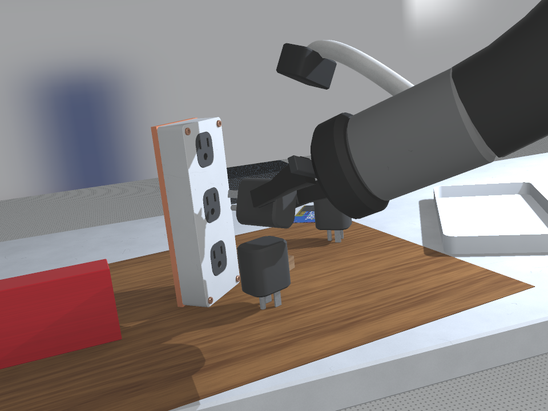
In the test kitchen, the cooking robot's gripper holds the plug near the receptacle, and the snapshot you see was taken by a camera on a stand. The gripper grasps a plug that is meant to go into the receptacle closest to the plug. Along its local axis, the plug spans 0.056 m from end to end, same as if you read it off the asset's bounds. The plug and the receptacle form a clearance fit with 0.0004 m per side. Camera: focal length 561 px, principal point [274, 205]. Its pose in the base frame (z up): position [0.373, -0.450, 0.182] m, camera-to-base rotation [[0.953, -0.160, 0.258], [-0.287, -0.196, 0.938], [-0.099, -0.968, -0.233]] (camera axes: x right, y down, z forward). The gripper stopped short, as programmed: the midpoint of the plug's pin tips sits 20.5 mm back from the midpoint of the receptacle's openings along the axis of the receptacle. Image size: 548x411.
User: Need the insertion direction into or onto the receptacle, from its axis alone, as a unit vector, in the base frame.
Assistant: [-0.76, 0.65, 0.00]
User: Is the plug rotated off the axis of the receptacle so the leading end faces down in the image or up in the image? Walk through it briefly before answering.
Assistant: Leading end at [232, 200]
50 mm back along its center line: [280, 203]
If it were straight, that would be at [287, 200]
The difference has a component of 2.9 px down in the image
At about 1.26 px/mm, that's 2.9 / 1.26 = 2.3 mm
Its tail end leans asin(2.3 / 50) = 3° that way, so its leading end points up in the image
Answer: up
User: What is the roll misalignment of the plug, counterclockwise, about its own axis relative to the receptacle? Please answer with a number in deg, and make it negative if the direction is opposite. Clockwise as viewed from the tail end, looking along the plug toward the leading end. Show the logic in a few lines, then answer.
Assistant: Across its leading end, its midline runs from [231, 210] to [233, 190]
Matched to the receptacle, that would run from [233, 210] to [231, 191]
So it's rolled about 19° clockwise
Answer: -19
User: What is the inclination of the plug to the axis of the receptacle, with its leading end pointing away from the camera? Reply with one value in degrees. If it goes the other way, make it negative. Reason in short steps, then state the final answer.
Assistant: If it were straight, the plug would be seen about 61° from end-on
It's seen about 49° from end-on
Its tail end leans 61 - 49 = 12° closer to the camera, so its leading end points farther from the camera
Answer: +12
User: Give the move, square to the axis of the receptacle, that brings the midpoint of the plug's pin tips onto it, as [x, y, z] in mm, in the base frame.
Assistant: [-0.2, -0.2, -4.0]
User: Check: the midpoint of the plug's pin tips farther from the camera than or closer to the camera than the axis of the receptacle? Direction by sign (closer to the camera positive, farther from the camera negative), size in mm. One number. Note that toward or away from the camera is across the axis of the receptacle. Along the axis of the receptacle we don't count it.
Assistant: +0.7
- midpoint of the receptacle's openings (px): [212, 205]
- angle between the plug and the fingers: 22°
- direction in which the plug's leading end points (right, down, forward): [-0.80, -0.05, 0.60]
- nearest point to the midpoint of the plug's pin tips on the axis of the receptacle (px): [233, 205]
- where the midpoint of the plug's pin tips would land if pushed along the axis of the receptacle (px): [211, 200]
